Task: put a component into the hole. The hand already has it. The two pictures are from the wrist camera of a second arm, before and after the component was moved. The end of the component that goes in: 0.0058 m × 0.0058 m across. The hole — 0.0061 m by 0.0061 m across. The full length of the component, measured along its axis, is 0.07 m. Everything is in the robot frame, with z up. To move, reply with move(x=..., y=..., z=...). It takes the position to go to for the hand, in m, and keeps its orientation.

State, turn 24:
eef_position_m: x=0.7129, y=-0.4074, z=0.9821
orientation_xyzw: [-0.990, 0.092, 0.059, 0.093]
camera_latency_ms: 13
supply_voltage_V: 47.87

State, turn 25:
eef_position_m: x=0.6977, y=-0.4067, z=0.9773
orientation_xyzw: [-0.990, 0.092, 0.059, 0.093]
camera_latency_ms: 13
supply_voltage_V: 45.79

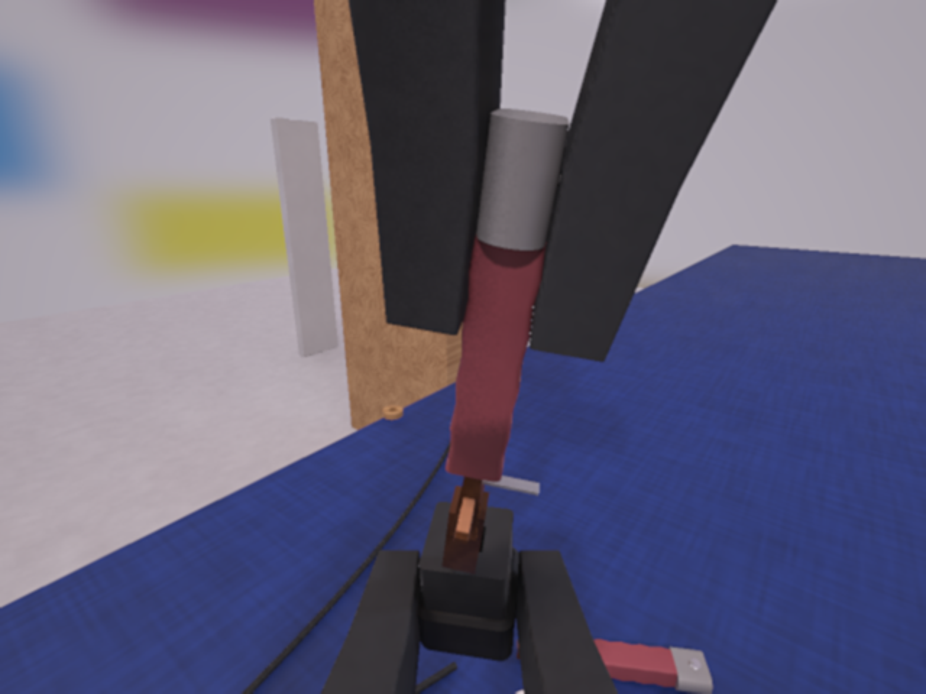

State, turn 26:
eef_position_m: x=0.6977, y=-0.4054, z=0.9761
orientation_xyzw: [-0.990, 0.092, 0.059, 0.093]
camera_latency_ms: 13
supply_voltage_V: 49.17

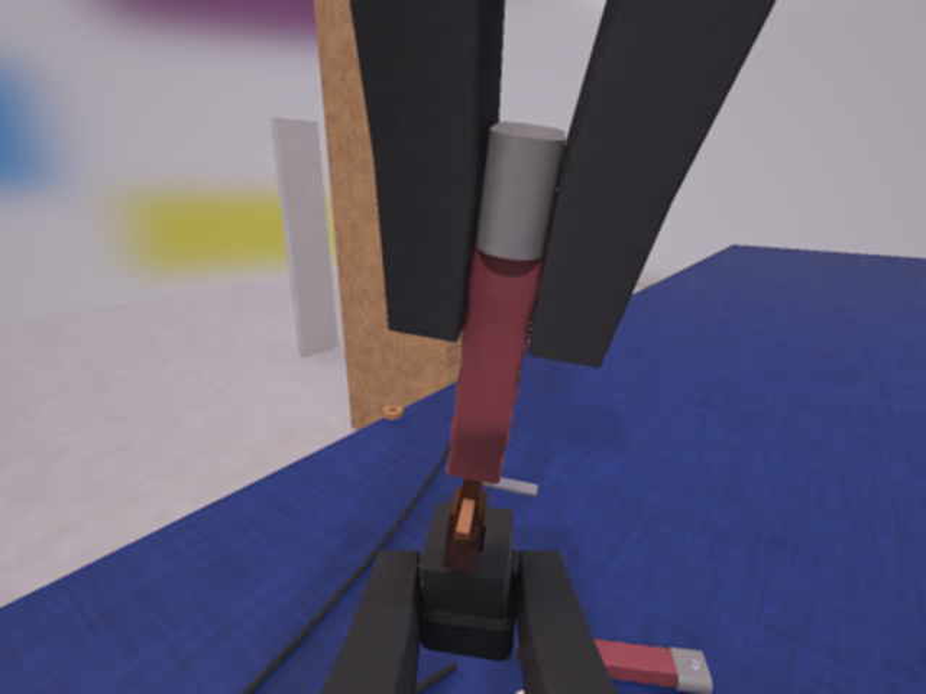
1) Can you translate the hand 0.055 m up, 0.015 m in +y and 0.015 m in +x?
move(x=0.7127, y=-0.3904, z=1.0311)

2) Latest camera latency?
13 ms
